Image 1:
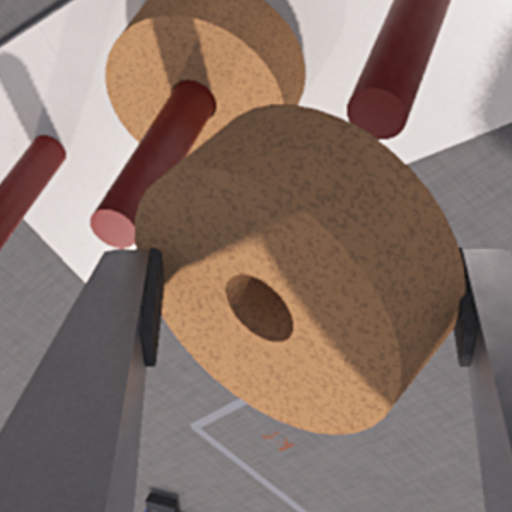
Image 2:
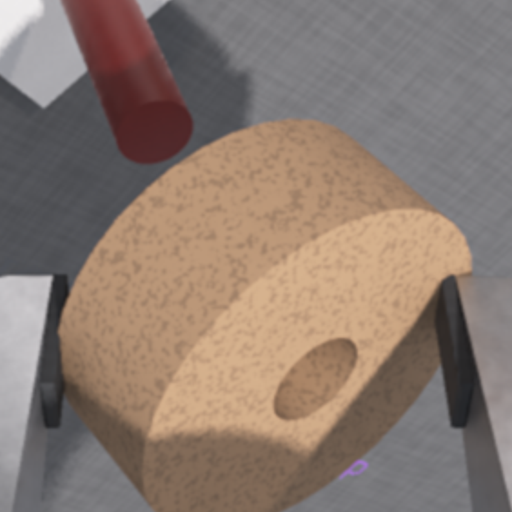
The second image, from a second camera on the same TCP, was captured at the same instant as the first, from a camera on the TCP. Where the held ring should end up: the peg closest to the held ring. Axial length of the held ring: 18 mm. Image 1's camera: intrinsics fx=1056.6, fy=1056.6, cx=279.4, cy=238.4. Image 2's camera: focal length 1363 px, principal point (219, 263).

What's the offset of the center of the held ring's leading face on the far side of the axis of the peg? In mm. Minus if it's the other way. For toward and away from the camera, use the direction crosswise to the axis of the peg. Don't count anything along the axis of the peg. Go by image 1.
1.1
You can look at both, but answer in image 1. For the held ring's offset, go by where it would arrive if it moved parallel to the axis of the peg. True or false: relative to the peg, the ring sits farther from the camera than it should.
True
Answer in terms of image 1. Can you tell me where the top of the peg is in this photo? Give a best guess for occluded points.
(376, 114)
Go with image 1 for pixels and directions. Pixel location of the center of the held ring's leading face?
(329, 238)
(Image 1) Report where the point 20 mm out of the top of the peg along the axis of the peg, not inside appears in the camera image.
(346, 189)
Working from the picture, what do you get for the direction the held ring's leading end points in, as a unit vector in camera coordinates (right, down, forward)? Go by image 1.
[0.57, -0.55, 0.61]
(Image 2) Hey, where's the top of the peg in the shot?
(155, 132)
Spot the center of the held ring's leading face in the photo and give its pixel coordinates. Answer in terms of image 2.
(222, 283)
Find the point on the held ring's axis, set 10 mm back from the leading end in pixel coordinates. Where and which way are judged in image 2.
(273, 336)
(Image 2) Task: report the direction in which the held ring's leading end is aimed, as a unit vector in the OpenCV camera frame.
[-0.57, -0.59, 0.57]
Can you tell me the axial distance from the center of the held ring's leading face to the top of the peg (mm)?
30.2
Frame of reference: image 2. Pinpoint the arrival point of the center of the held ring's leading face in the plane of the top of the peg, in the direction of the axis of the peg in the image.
(154, 126)
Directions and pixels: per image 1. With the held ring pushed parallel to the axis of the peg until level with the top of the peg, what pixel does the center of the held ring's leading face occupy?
(376, 120)
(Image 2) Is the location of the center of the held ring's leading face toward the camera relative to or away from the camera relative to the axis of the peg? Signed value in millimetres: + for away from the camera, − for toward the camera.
-1.1
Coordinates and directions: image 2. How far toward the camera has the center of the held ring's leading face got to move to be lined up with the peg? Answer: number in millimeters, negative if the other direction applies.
-1.1
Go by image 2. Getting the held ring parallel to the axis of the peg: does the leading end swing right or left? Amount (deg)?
17 degrees right
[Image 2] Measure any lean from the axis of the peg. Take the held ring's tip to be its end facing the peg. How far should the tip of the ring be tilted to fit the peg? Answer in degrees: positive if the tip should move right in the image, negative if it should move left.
+17°
